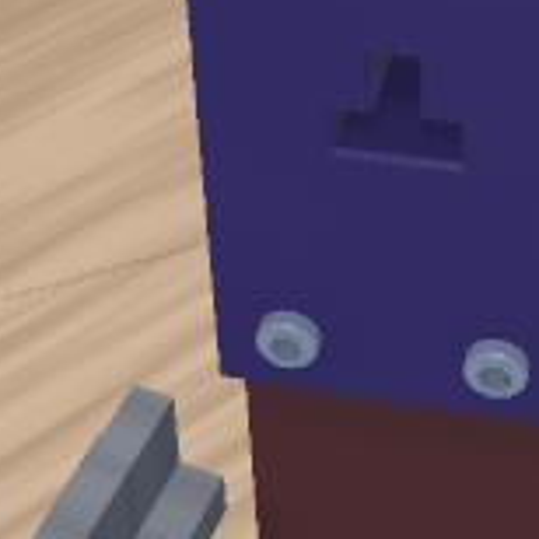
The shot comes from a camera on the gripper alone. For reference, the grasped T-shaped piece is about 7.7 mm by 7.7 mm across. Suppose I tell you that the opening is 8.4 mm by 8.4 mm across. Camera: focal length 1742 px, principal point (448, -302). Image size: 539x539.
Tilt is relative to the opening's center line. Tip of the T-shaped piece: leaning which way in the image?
Right
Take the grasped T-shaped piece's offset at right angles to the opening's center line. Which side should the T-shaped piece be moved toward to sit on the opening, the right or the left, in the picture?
right
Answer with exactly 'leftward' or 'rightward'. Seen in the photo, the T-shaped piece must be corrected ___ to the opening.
rightward
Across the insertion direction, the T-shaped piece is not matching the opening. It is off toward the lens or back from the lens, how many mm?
Back from the lens, 6 mm.
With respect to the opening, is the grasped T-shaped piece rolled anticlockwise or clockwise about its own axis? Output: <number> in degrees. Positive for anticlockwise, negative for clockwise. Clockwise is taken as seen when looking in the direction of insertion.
0
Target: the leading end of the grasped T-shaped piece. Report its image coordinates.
(159, 439)
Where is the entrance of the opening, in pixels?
(395, 109)
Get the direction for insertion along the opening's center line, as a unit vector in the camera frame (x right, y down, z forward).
[0.17, -0.47, 0.86]
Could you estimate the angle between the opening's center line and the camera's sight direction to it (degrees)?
43
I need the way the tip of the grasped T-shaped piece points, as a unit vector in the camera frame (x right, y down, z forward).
[0.34, -0.44, 0.83]
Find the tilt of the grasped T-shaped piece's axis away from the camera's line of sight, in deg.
58
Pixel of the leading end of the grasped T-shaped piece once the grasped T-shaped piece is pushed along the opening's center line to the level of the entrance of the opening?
(269, 142)
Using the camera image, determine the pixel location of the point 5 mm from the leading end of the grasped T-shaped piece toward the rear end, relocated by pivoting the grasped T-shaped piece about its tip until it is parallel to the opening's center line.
(129, 520)
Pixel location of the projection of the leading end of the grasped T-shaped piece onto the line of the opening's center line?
(308, 411)
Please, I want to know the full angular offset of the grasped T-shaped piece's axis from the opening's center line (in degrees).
10
